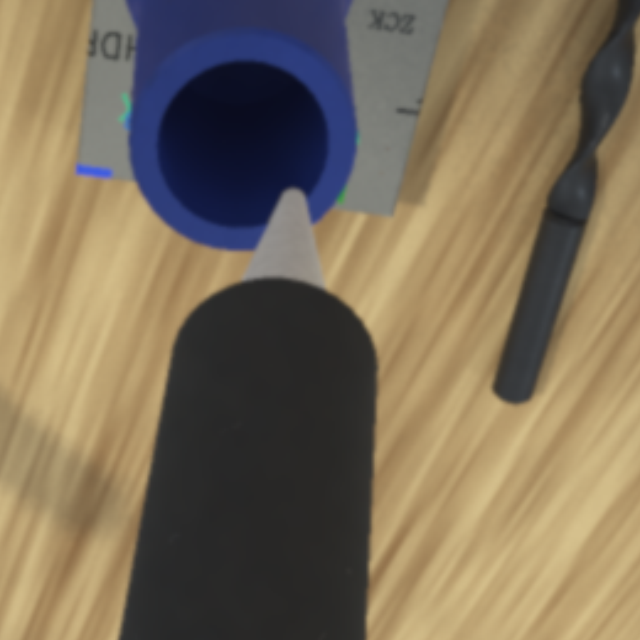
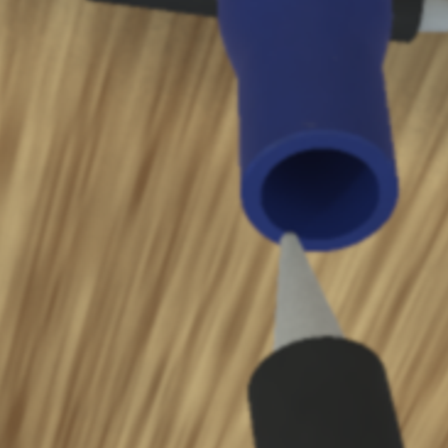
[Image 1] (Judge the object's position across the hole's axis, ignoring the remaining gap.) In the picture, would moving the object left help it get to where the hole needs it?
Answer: Yes
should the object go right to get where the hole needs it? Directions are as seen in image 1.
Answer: no
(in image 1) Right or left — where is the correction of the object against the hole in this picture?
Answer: Left
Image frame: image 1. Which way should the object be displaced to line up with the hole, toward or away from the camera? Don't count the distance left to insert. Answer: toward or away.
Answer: toward
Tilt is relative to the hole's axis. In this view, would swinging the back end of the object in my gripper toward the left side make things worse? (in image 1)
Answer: Yes
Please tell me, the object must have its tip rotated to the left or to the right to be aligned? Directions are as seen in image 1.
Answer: To the left.
